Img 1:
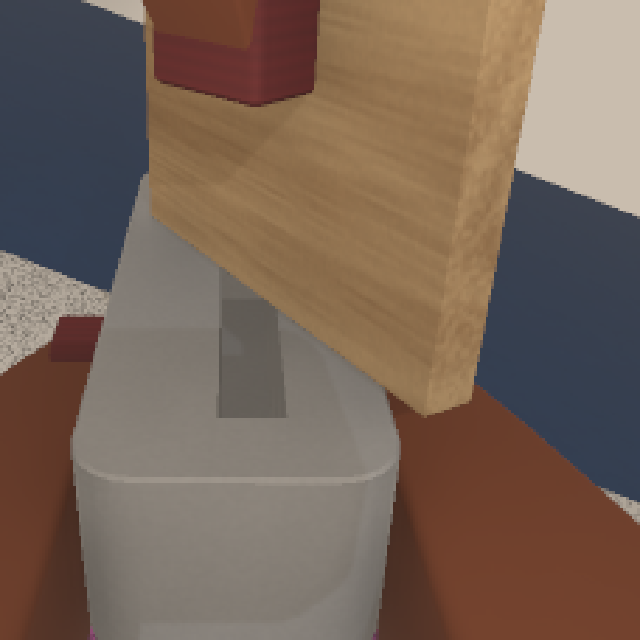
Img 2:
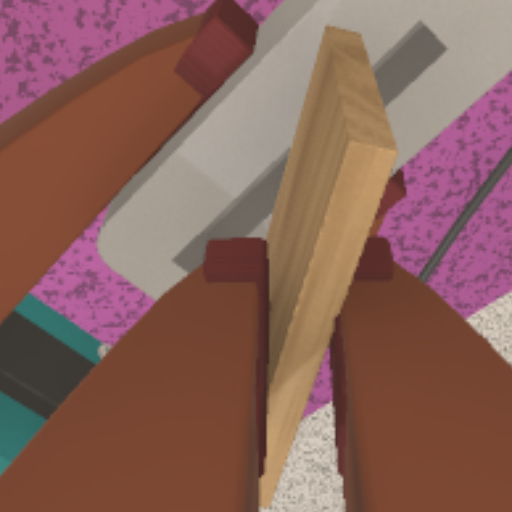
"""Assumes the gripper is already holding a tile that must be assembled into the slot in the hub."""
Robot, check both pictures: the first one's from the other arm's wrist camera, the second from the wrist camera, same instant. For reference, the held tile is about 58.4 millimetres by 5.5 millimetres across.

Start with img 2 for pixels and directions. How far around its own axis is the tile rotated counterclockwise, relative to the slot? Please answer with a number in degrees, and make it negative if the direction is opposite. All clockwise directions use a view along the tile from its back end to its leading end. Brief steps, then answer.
Across its leading end, its midline runs from [278, 193] to [309, 200]
Matched to the slot, that would run from [282, 186] to [305, 206]
So it's rolled about 29° counterclockwise
Final answer: 29

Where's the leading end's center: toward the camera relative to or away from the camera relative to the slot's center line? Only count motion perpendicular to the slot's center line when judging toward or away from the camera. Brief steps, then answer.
Img 2: leading end at [293, 196], slot at [298, 163]
Img 1: leading end at [277, 290], slot at [247, 280]
Let g be the gap along the axis, d the offset away from img 2's camera, and s the offset to the right in img 2
s ≈ -0.9 mm
In img 2 it looks 5.6 mm out along the axis: 0.43 g + 0.9 d + 0.01 s = 5.6
In img 1 it looks -1.1 mm out along the axis: 0.91 g - 0.29 d + 0.31 s = -1.1
Solving: g = 0.9 mm, d = 5.8 mm
Final answer: away

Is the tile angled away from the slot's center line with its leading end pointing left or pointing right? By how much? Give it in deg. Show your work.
Leading end at [293, 196]
30 mm back along its center line: [299, 296]
If it were straight, that would be at [295, 296]
The difference has a component of 4.5 px right
At about 7.13 px/mm, that's 4.5 / 7.13 = 0.6 mm
Its back end leans asin(0.6 / 30) = 1° that way, so its leading end points left
Final answer: 1° left

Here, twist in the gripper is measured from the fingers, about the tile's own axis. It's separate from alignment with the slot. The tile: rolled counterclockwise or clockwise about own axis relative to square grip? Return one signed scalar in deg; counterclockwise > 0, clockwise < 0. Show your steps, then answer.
Across its leading end, its midline runs from [278, 193] to [309, 200]
Square in the fingers, that would run from [277, 197] to [309, 196]
So it's rolled about 15° clockwise
Final answer: -15

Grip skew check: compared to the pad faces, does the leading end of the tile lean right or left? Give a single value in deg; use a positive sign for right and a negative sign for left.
-1

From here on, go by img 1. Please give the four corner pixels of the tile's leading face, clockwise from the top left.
[150, 215], [185, 209], [470, 403], [423, 418]

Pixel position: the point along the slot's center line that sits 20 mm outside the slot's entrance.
[249, 114]

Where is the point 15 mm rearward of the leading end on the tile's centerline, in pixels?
[283, 163]

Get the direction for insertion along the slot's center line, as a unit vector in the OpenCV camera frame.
[0.00, 0.86, 0.52]

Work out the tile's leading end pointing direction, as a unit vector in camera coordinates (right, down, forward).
[-0.02, 0.86, 0.50]

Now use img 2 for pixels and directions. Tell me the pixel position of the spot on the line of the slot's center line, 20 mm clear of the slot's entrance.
[300, 222]

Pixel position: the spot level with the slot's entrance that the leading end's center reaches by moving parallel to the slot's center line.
[293, 194]

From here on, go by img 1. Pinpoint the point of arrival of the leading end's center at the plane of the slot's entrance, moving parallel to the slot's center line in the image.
[277, 297]
